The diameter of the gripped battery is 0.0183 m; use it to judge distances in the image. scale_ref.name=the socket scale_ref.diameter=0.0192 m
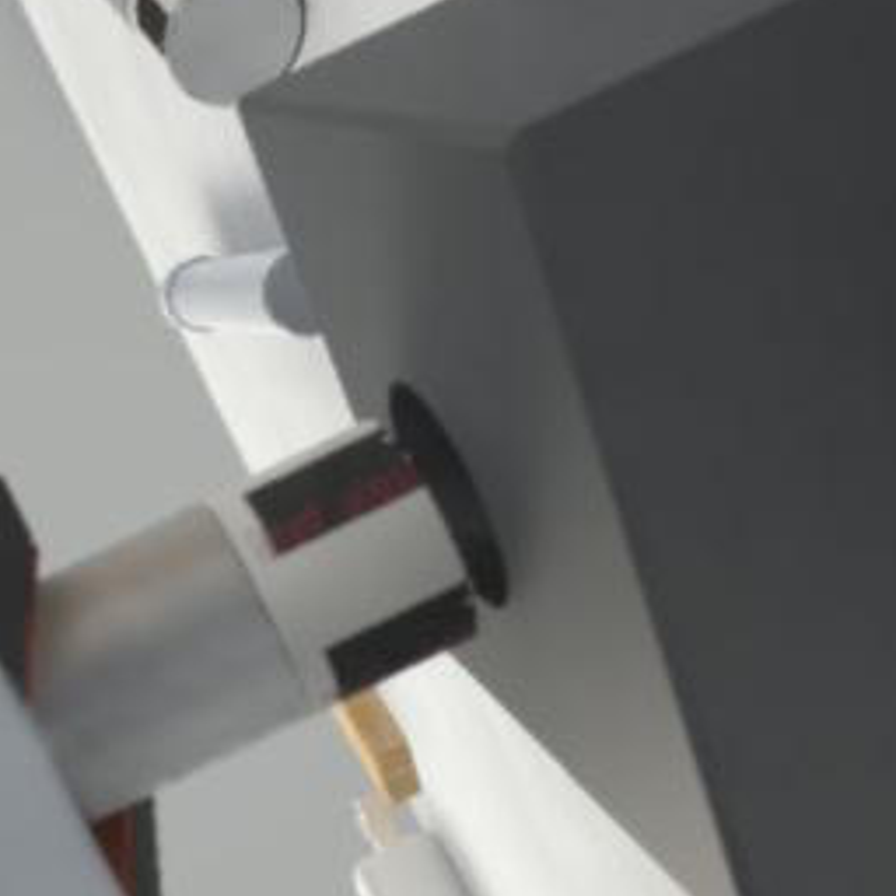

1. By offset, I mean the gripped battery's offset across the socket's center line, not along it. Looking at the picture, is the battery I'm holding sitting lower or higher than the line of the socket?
lower

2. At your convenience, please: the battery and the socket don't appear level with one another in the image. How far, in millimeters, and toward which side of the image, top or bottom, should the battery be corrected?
Toward the top, 1.4 mm
